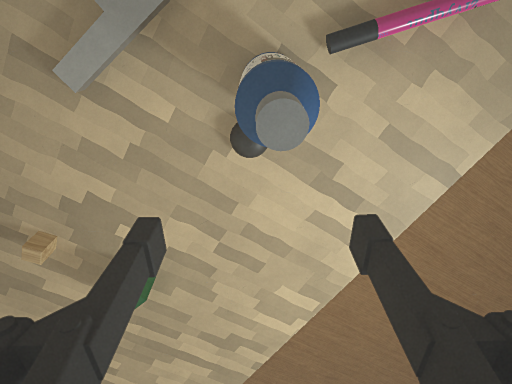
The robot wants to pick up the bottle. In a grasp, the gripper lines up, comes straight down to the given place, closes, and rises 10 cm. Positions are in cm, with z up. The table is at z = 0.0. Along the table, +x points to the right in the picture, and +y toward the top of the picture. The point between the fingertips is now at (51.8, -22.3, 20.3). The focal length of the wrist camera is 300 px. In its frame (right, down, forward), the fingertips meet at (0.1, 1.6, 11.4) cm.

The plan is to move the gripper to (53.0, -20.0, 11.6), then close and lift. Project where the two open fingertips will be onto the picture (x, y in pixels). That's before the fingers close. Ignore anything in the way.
(217, 116) and (335, 115)

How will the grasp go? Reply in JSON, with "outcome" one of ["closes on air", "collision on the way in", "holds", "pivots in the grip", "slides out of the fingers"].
{"outcome": "holds"}

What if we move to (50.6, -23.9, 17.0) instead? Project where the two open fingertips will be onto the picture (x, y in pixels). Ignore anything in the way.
(161, 220) and (302, 219)

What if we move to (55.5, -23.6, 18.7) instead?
(260, 236) and (418, 234)

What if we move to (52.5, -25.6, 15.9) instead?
(205, 235) and (332, 234)
